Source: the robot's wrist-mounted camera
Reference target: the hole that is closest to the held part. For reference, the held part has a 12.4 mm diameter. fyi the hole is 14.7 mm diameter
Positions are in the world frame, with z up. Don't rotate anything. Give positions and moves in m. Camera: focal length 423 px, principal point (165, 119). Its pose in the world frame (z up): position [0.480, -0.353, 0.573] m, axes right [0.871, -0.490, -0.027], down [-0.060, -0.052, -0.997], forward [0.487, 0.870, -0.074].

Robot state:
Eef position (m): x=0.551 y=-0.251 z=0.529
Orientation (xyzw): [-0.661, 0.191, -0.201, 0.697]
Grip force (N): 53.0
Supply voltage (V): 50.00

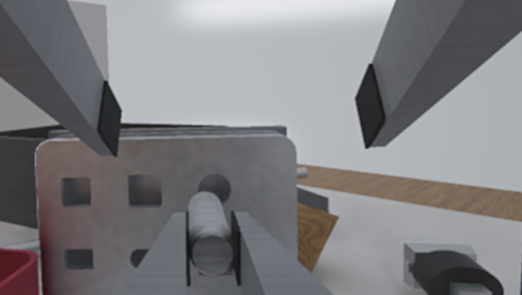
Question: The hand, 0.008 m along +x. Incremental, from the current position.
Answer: x=0.008 y=0.000 z=0.000
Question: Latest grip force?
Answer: 53.0 N
